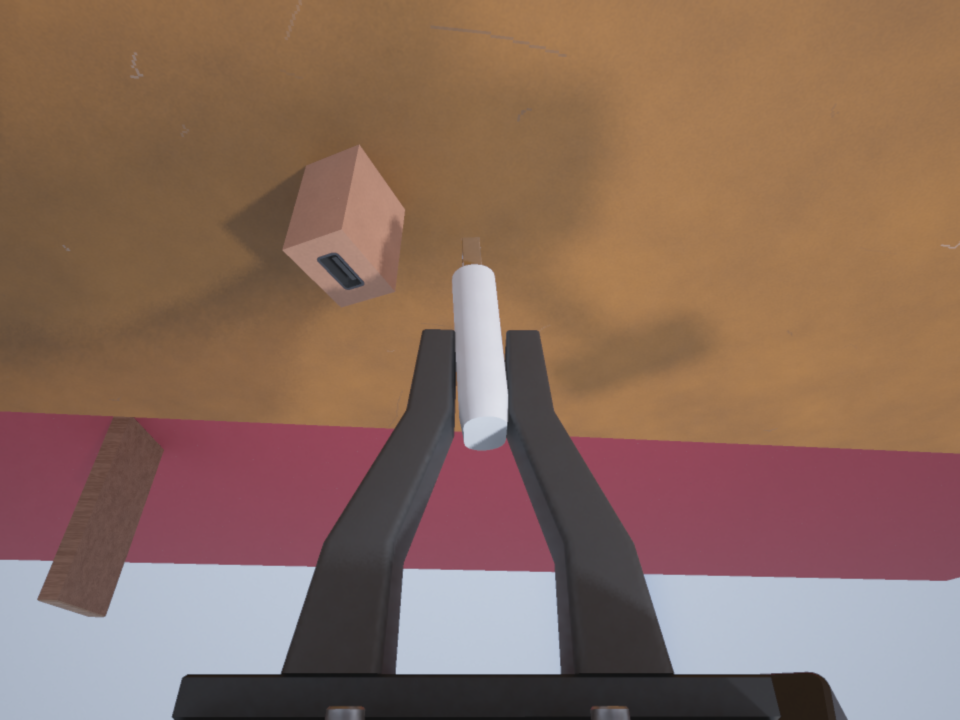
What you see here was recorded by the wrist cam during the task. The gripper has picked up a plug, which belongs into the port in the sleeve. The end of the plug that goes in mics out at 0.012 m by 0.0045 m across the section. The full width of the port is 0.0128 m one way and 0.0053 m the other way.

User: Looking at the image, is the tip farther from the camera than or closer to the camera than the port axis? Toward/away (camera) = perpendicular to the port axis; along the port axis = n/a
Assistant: closer
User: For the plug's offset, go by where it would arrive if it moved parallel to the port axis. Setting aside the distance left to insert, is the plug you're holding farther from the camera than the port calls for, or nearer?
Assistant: Nearer
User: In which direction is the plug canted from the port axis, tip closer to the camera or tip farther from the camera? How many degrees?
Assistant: 3° farther
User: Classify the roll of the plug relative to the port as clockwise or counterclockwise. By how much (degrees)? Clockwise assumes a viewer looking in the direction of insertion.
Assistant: 24° clockwise
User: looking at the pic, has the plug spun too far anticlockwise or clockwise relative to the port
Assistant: clockwise
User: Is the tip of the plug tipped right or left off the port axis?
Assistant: left
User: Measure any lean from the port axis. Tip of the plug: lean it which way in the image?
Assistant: Right
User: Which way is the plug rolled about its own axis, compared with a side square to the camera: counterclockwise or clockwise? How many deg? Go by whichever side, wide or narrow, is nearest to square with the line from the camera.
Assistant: 3° clockwise
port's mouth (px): (341, 271)
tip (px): (470, 254)
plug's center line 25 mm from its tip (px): (476, 329)
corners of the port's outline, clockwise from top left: (319, 259), (335, 254), (362, 283), (346, 288)
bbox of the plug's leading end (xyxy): [461, 236, 479, 270]
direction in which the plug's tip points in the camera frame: [-0.07, -0.81, 0.58]
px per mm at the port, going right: 3.7
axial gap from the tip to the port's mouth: 1.7 mm
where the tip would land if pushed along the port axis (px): (470, 249)
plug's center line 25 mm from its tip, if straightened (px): (469, 331)
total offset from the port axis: 36.9 mm
